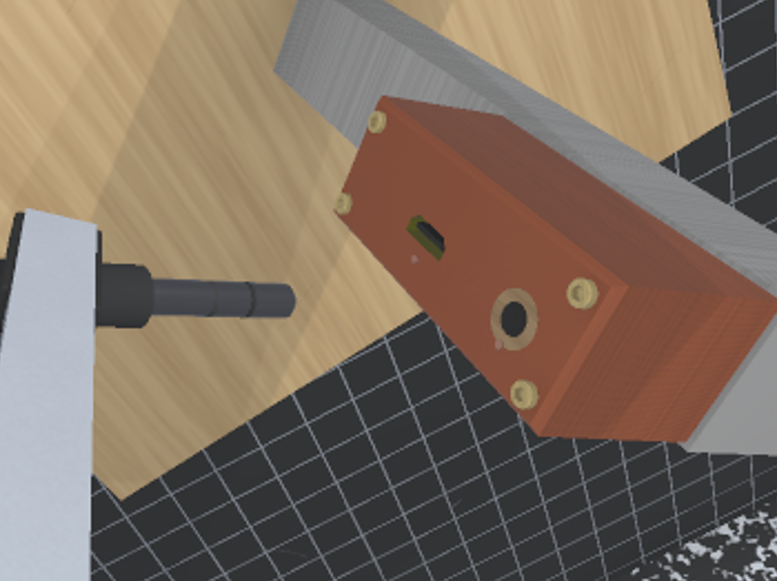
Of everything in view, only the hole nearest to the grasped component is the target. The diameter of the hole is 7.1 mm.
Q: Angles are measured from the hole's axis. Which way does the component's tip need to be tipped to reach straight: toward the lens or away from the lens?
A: Toward the lens, by 6°.

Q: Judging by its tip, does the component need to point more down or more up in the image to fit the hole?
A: down

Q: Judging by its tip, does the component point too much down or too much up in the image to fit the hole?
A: up

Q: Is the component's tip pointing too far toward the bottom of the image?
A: No
